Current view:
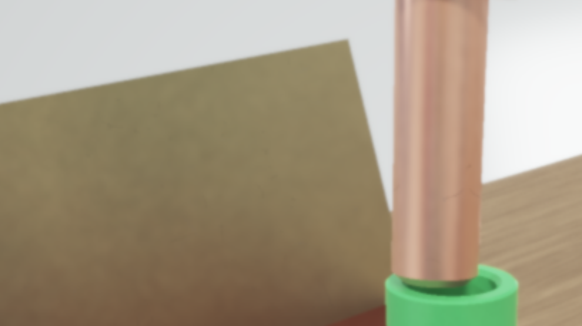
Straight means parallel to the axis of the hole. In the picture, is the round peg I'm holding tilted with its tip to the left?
Yes
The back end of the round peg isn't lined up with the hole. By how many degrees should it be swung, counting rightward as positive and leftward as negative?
-2°
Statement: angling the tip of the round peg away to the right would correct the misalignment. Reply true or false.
true
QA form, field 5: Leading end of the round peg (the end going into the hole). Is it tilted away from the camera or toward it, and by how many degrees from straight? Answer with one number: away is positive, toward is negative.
-6°
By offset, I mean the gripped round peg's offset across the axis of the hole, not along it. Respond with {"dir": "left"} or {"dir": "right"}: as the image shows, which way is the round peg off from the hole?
{"dir": "left"}
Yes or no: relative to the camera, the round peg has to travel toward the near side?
No
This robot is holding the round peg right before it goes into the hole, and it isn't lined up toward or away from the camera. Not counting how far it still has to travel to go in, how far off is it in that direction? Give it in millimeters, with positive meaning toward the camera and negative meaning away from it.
+2.2 mm
